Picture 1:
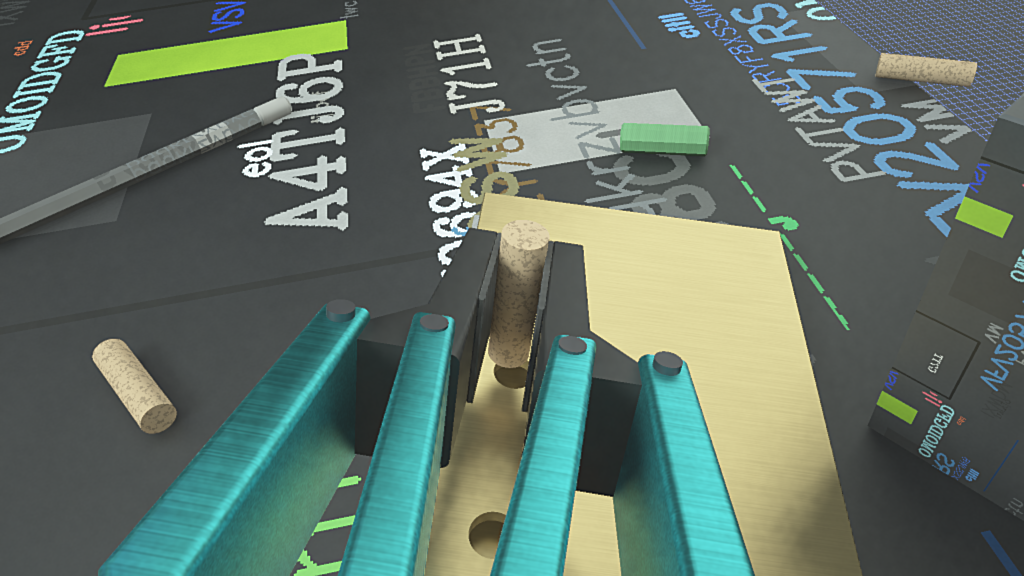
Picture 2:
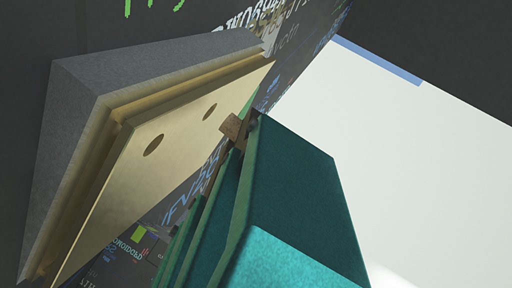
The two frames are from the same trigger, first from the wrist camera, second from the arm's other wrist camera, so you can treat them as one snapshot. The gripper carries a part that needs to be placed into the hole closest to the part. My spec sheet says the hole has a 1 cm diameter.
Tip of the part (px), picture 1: (508, 352)
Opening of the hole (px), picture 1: (514, 372)
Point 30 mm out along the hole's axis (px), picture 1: (527, 281)
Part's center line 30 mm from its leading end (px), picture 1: (523, 251)
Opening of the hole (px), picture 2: (209, 112)
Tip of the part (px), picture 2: (225, 121)
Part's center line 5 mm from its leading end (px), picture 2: (234, 128)
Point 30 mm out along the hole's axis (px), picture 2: (263, 155)
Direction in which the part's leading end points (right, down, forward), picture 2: [-0.78, -0.62, 0.02]
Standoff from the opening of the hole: 8.1 mm
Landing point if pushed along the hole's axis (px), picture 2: (210, 109)
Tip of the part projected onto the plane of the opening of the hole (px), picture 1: (505, 374)

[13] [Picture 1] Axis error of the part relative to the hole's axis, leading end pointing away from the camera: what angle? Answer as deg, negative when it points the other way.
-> -2

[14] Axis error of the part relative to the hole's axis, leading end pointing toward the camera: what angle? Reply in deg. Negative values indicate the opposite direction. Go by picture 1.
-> +2

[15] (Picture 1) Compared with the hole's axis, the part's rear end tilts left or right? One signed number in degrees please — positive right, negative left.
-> +1

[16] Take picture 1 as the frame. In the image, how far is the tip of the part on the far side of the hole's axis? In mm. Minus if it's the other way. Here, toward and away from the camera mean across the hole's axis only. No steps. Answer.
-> -1.1

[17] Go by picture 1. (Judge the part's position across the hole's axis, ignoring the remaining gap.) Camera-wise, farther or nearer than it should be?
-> Nearer
